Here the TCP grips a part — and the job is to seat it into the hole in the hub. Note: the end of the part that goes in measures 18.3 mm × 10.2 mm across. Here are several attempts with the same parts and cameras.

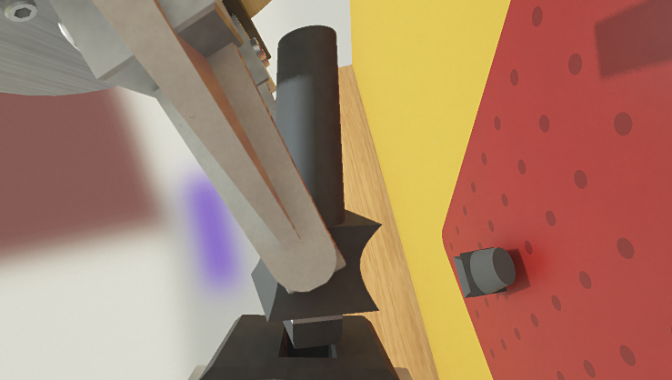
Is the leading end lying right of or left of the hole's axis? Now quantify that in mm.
Left, 0.2 mm
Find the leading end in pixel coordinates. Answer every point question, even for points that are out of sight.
(306, 329)

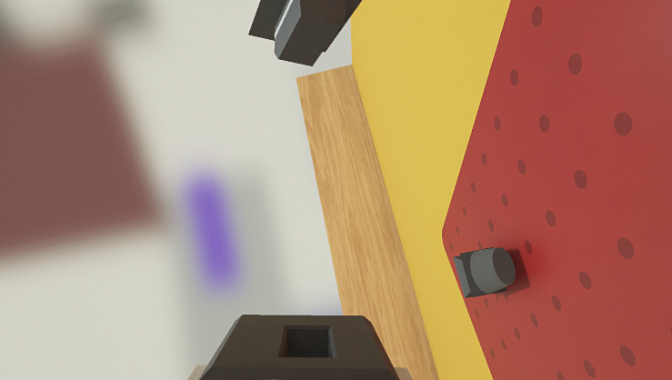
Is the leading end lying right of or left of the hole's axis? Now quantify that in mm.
Left, 0.1 mm
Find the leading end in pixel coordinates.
(307, 43)

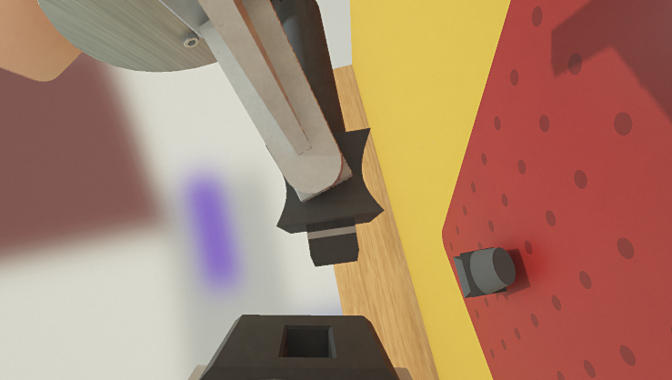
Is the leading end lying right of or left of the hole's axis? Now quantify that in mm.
Right, 6.4 mm
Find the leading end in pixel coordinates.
(335, 263)

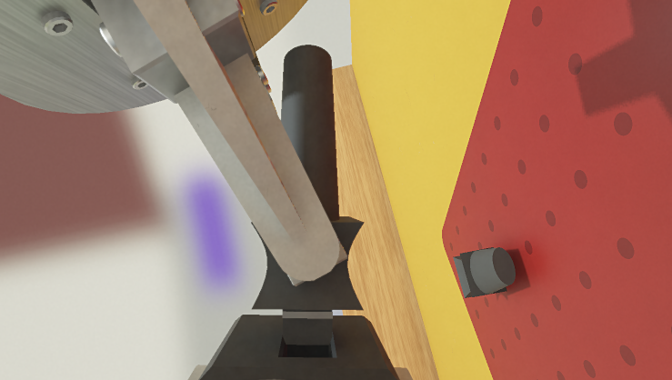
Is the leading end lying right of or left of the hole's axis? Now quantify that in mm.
0.0 mm
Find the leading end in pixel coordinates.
(307, 331)

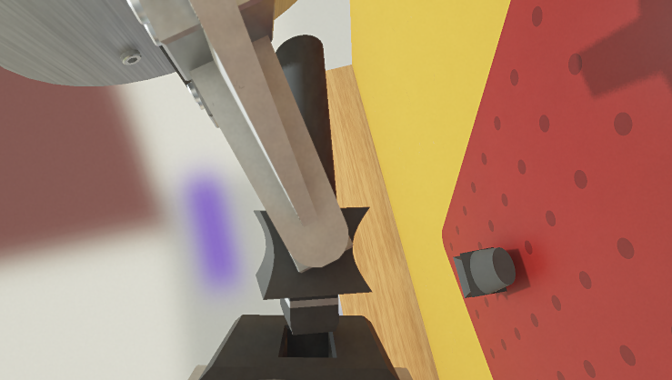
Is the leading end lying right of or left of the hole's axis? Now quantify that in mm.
Left, 0.1 mm
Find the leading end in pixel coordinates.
(307, 322)

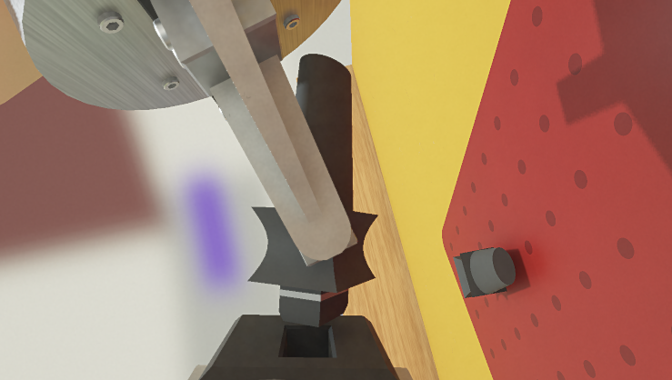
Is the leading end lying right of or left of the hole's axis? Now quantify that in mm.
Right, 1.7 mm
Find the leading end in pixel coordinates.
(315, 316)

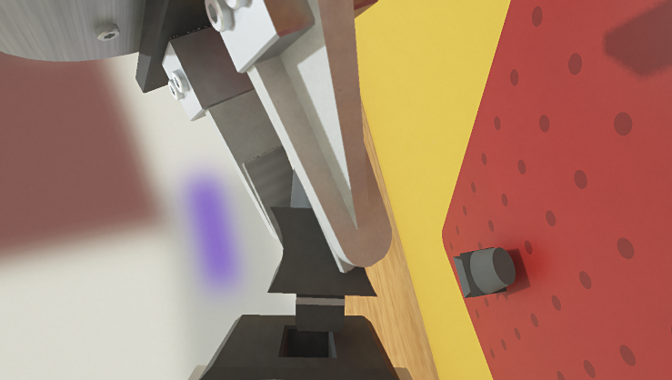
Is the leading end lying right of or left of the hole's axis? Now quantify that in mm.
Right, 2.2 mm
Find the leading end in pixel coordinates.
(317, 320)

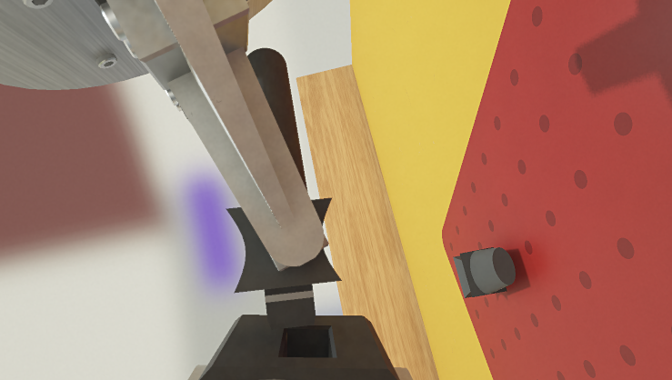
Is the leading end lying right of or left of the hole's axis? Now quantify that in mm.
Left, 3.6 mm
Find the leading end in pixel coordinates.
(292, 320)
